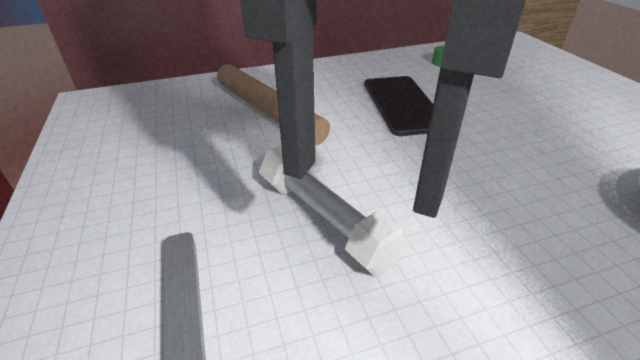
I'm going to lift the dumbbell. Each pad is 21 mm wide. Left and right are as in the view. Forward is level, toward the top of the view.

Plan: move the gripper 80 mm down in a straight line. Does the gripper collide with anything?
No
